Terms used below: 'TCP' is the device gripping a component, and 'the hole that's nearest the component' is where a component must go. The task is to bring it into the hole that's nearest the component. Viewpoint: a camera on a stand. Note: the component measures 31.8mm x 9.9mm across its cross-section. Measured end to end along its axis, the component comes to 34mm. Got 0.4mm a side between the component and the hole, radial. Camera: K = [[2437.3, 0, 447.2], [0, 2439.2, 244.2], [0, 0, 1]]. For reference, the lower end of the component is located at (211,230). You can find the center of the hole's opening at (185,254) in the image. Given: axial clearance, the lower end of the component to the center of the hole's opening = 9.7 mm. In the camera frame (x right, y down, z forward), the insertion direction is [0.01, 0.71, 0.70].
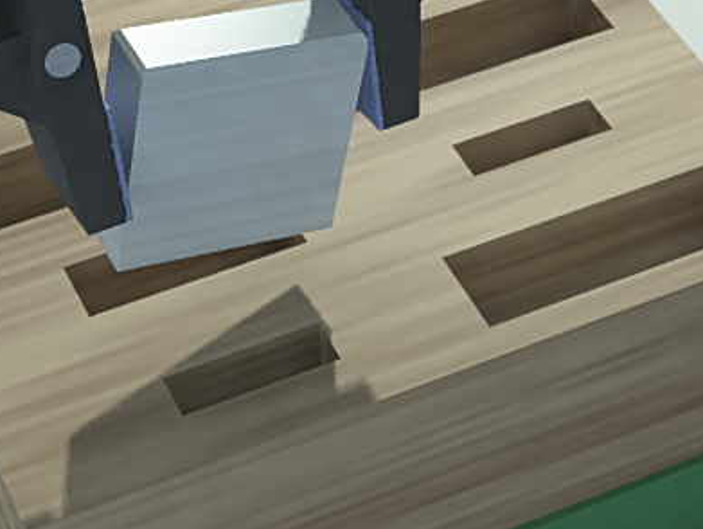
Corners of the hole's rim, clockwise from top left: (62,267), (277,195), (307,242), (89,317)
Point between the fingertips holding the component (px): (233,145)
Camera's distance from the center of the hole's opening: 34.4 cm
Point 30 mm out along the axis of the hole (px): (166,93)
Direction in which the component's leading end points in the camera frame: [-0.18, 0.75, 0.63]
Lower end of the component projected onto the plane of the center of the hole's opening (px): (216,280)
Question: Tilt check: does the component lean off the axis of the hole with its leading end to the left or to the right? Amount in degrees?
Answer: 11.7° left
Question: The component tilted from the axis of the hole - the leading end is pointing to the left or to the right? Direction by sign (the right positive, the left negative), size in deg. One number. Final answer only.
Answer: -11.7
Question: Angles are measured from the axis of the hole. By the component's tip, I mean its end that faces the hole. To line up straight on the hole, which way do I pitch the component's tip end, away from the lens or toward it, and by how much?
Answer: Away from the lens, 2.9°
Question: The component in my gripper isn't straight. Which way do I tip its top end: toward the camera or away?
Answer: Toward the camera.
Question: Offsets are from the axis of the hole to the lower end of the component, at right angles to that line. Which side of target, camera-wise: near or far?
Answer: Near.
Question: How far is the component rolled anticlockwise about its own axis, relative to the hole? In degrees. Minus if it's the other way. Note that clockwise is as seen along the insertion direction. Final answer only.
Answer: 2.2
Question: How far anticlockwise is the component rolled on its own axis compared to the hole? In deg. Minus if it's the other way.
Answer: 2.2
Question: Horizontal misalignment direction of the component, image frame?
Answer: right
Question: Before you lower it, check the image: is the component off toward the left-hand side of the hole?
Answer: No
